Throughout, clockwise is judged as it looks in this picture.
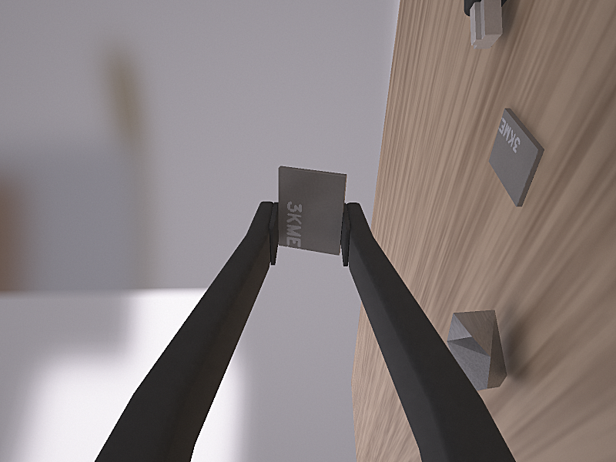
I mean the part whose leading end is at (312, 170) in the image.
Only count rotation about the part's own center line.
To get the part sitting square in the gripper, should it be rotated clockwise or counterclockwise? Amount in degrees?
14° counterclockwise
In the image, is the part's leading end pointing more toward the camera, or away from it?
Toward
